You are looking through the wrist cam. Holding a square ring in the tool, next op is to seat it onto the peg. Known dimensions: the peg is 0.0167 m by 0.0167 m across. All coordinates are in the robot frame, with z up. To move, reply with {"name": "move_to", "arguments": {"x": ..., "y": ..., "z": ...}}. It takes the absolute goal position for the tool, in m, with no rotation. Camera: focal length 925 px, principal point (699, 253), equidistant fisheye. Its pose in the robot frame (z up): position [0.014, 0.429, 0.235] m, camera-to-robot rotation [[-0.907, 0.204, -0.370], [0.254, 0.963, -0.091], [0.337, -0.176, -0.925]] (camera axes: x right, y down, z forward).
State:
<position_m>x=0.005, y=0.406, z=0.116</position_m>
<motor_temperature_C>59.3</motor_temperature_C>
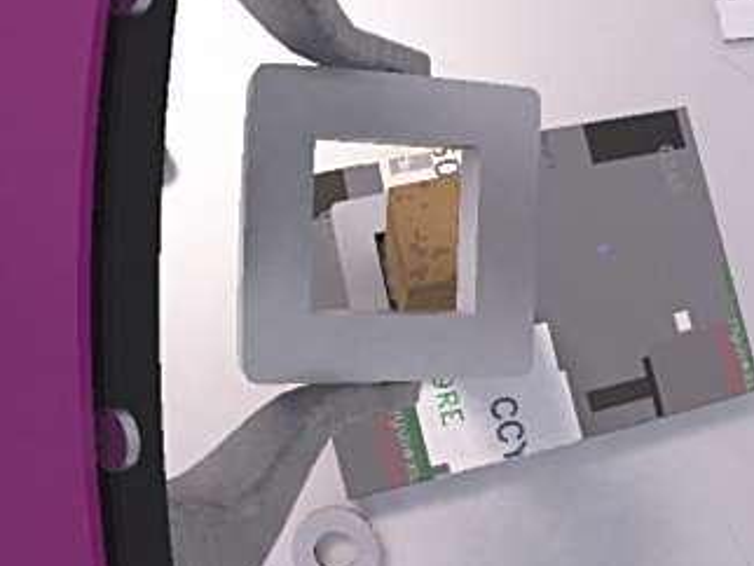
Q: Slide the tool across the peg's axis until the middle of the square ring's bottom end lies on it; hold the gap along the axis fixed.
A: {"name": "move_to", "arguments": {"x": -0.007, "y": 0.402, "z": 0.116}}

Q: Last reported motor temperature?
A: 59.3 C
